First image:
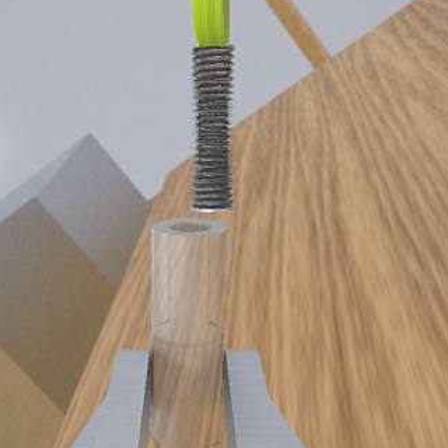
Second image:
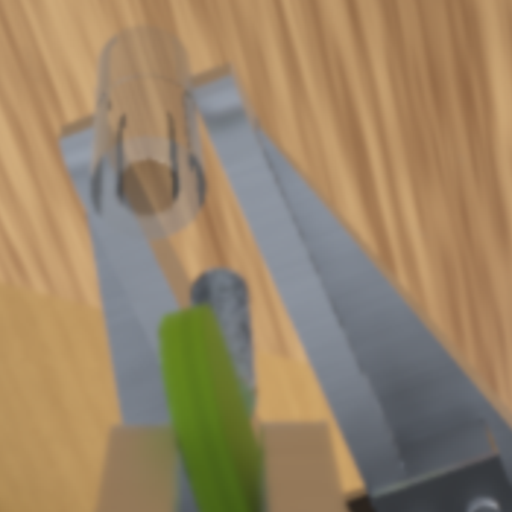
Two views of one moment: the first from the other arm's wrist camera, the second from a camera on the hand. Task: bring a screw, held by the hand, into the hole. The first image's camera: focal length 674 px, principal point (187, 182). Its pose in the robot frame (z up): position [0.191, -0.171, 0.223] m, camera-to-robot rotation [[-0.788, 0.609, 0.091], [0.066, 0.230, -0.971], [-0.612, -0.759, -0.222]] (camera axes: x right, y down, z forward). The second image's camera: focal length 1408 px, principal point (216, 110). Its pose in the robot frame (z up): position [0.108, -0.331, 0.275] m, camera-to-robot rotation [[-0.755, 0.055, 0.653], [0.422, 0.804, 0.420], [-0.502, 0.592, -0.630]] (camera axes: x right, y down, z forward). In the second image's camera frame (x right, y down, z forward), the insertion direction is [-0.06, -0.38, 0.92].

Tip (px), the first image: (212, 210)
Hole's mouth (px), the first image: (189, 226)
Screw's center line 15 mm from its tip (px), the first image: (212, 97)
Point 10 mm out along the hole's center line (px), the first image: (191, 161)
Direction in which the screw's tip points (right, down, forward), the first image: [0.00, 1.00, 0.07]
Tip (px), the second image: (219, 293)
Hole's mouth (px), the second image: (148, 188)
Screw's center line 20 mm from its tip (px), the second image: (222, 392)
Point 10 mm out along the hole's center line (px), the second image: (149, 234)
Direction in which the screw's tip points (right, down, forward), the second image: [-0.01, -0.30, 0.95]
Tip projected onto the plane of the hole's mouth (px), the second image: (216, 268)
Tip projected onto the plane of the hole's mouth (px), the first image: (211, 246)
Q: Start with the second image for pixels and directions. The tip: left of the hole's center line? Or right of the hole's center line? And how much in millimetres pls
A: 6.2 mm right
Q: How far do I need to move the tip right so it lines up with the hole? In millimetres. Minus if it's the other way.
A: -6.2
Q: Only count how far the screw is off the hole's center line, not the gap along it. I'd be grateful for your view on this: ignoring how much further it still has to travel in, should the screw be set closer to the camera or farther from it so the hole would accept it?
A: closer
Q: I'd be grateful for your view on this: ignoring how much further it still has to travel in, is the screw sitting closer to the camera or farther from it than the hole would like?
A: farther
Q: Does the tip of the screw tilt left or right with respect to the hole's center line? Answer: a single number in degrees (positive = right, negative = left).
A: 2.6
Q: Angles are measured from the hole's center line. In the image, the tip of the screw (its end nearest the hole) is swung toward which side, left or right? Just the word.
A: right
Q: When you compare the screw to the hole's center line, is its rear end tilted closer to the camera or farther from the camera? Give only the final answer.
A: Closer
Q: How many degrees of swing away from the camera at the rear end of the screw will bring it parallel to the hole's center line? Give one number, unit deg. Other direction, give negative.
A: 4.9
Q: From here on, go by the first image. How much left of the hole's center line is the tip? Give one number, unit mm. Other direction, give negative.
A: -3.2
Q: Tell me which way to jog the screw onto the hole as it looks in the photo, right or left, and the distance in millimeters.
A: Left, 3.2 millimeters
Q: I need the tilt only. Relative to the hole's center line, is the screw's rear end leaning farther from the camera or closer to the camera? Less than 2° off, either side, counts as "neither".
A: Farther
